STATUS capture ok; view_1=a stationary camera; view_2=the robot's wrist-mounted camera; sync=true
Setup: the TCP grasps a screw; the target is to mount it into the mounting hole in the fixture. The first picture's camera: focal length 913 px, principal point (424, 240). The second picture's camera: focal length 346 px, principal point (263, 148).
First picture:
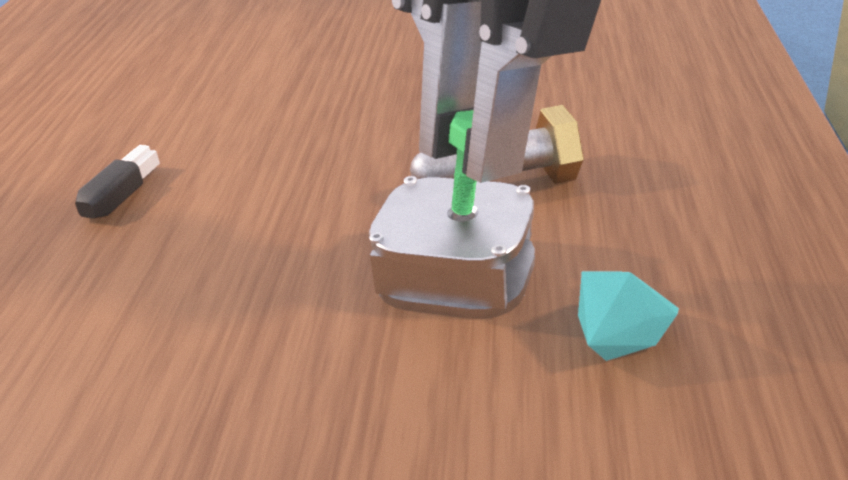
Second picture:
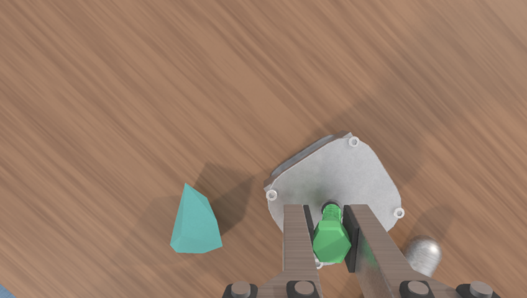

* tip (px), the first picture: (462, 208)
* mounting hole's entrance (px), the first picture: (462, 212)
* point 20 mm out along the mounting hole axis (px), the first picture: (458, 163)
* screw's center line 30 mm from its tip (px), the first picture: (470, 140)
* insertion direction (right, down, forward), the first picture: [0.09, 0.82, 0.56]
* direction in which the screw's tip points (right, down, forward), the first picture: [-0.06, 0.72, 0.69]
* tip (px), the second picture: (332, 212)
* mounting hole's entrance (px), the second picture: (331, 211)
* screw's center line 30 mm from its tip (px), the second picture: (330, 237)
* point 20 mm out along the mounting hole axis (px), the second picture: (341, 226)
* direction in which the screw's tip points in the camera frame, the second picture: [0.22, -0.12, 0.97]
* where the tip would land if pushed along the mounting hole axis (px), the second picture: (331, 211)
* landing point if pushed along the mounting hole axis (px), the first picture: (462, 212)

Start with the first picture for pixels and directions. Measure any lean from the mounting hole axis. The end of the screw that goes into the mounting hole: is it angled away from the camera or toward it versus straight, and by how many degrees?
Away from the camera, 9°

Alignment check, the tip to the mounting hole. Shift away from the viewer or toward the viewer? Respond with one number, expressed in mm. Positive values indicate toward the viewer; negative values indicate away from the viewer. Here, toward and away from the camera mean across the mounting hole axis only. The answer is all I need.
0

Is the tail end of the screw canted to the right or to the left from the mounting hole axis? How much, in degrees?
right, 8°

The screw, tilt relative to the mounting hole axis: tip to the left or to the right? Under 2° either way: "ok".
left
